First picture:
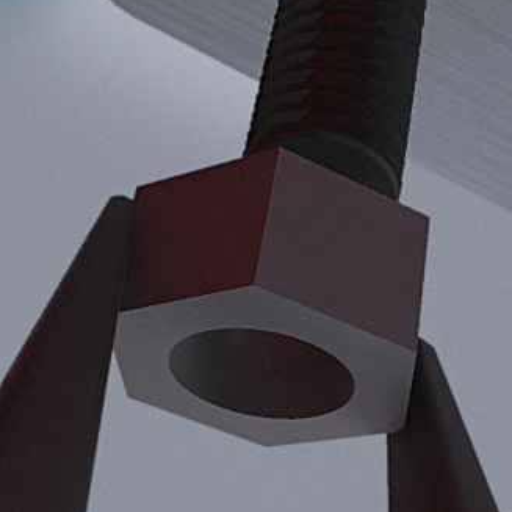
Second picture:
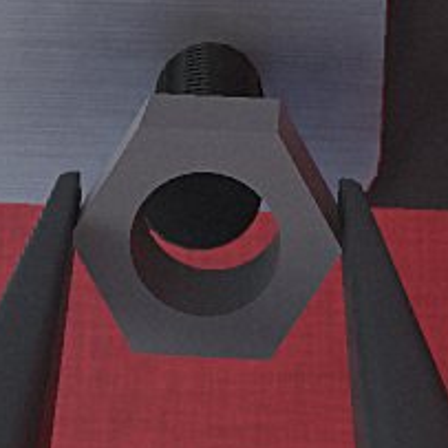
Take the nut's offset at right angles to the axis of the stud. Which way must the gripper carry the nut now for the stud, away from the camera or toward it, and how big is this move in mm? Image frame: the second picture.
Away from the camera, 1.4 mm.

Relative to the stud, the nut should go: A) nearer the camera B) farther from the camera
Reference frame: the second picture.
B

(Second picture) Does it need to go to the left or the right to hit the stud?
left

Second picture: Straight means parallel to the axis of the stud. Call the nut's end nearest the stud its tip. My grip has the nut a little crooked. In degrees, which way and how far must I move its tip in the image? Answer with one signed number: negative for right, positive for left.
2°

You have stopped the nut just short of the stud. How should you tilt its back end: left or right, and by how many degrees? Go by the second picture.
Right, 2°
